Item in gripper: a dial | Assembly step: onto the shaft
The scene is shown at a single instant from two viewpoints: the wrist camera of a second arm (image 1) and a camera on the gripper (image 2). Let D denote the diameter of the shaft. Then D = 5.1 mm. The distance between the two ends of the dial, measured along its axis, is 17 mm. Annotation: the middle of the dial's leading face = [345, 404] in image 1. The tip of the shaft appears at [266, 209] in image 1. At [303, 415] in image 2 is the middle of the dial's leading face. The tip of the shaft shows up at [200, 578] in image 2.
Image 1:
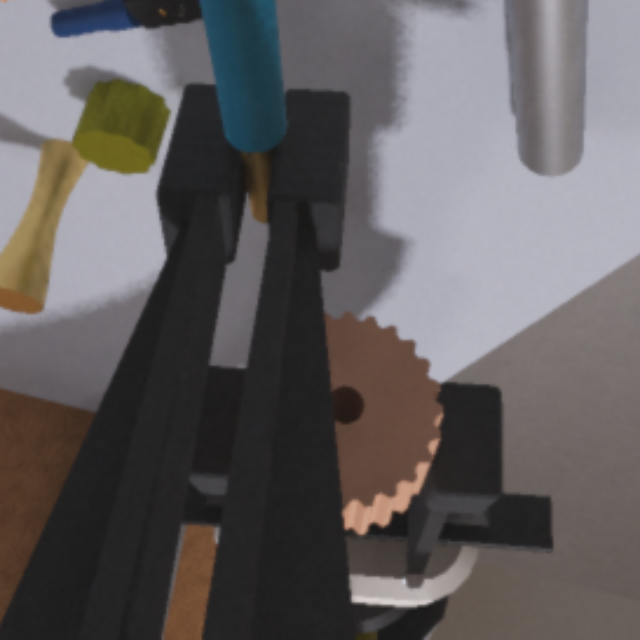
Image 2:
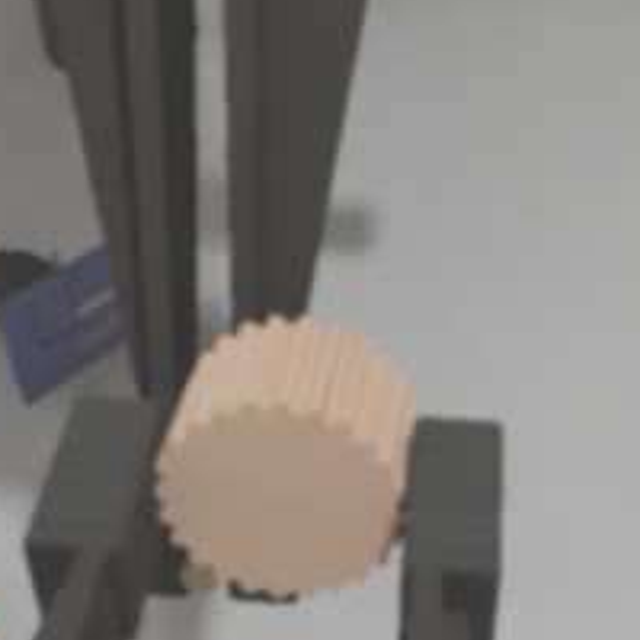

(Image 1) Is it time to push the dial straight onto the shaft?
No. Tilt the dial's tail end 2° right, pivoting on its leading end. Move the dial 9 mm left and 32 mm away from the camera. Then push it straight on.
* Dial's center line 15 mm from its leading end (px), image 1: [342, 436]
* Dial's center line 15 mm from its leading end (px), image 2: [282, 495]
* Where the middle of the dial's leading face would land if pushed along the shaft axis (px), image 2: [305, 408]
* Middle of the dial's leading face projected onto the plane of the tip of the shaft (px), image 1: [345, 401]
